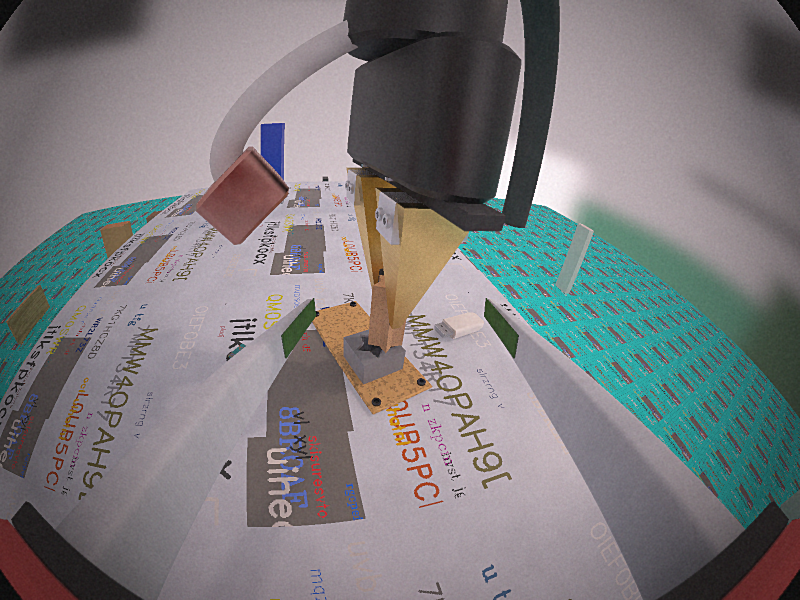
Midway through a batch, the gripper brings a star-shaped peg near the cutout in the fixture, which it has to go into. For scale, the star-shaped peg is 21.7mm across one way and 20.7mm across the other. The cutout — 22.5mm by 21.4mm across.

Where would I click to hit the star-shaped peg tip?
(384, 341)
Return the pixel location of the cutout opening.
(374, 344)
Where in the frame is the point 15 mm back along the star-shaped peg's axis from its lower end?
(387, 322)
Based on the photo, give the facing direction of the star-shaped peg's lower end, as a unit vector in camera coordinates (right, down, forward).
[-0.12, 0.83, 0.55]
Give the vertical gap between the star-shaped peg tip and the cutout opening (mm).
2 mm
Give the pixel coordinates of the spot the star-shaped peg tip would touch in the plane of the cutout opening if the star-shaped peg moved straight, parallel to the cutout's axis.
(384, 343)
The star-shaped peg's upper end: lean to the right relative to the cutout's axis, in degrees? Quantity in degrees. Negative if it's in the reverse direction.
0
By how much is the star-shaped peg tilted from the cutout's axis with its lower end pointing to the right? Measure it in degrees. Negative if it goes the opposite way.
0
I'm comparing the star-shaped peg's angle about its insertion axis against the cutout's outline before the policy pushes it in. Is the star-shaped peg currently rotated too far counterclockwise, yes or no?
No.
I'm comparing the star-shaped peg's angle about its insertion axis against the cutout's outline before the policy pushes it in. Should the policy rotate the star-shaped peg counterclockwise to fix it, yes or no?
Yes.
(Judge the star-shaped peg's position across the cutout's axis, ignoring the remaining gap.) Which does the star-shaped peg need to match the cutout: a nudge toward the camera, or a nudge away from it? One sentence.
It needs a nudge toward the camera.
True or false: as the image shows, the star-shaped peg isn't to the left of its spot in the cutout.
True
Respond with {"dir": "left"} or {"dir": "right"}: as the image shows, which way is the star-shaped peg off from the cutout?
{"dir": "right"}
